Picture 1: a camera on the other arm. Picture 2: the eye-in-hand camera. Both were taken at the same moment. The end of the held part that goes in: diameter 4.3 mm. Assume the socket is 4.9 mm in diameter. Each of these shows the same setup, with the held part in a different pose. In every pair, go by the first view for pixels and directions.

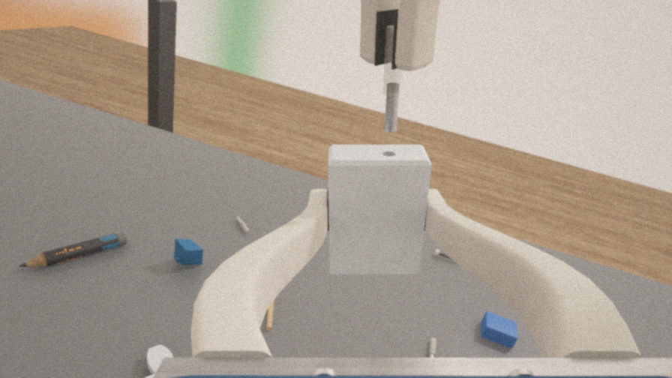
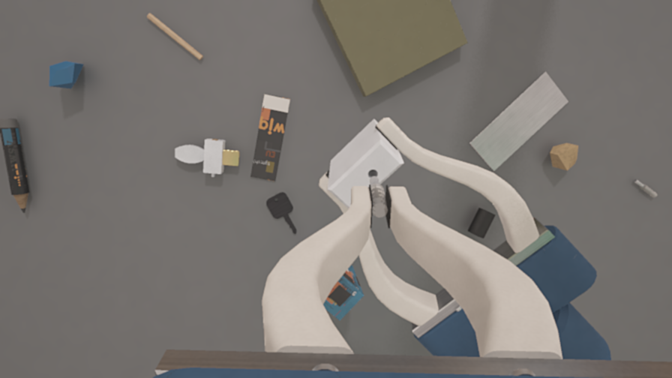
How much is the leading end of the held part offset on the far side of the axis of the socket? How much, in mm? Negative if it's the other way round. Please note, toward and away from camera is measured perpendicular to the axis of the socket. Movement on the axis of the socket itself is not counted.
0.0
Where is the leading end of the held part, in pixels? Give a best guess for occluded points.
(390, 130)
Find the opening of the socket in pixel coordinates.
(388, 153)
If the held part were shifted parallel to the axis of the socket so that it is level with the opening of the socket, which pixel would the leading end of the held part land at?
(388, 153)

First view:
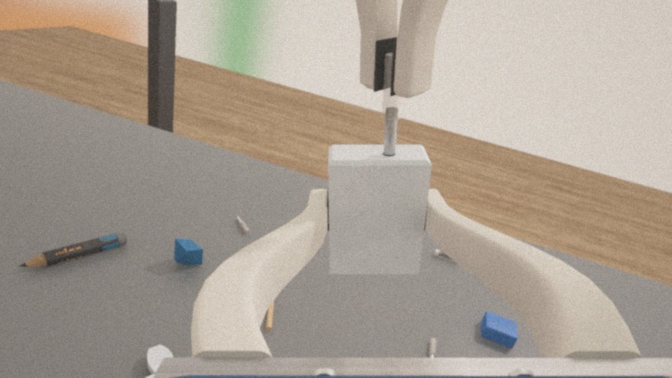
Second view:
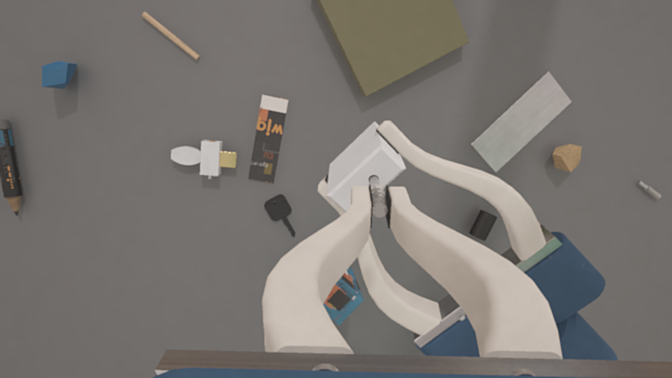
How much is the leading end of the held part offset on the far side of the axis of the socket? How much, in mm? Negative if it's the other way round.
-0.1
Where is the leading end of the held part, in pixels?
(389, 152)
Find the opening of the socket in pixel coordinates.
(388, 153)
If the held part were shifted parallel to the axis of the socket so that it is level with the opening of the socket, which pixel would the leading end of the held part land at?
(389, 153)

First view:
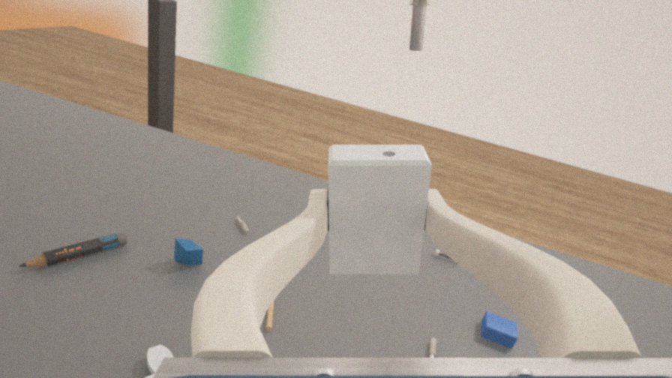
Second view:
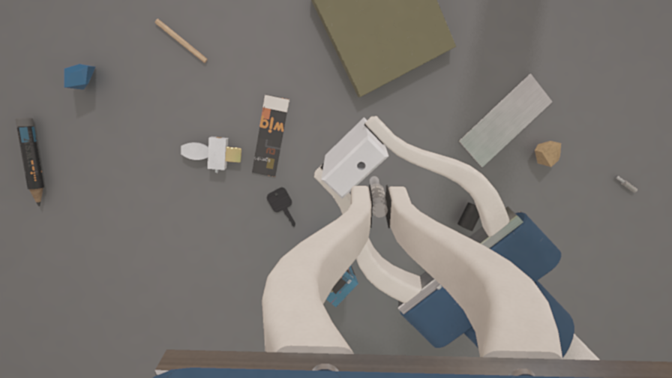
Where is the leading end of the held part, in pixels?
(415, 49)
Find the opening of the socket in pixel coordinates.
(388, 153)
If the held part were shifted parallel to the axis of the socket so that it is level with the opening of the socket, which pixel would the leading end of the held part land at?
(406, 153)
